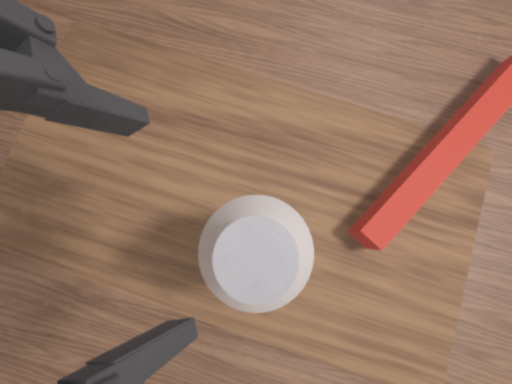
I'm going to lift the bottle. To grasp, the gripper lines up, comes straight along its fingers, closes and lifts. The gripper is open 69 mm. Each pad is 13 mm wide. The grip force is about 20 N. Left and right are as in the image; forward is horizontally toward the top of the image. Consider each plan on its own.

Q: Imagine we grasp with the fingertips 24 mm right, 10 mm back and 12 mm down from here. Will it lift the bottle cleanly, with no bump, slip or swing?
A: Yes.

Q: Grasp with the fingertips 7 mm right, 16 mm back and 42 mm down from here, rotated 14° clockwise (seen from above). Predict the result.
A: It slips out as the fingers close.

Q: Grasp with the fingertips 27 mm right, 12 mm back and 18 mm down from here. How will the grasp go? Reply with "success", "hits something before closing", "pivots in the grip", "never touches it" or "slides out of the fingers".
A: success

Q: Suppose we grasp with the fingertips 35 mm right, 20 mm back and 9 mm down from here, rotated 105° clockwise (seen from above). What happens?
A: It's held firmly, and lifts cleanly.

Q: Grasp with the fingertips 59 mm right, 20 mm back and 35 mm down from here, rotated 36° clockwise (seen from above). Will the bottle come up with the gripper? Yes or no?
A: Yes

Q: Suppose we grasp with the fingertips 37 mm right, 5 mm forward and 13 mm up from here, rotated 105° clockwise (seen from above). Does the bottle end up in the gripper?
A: No

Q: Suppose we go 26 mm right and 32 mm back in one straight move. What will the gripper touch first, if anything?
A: Nothing

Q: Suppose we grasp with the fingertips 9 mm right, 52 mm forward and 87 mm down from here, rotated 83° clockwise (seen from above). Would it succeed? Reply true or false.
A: false

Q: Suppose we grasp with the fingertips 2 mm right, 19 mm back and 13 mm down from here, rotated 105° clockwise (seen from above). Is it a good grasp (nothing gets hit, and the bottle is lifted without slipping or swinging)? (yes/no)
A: no
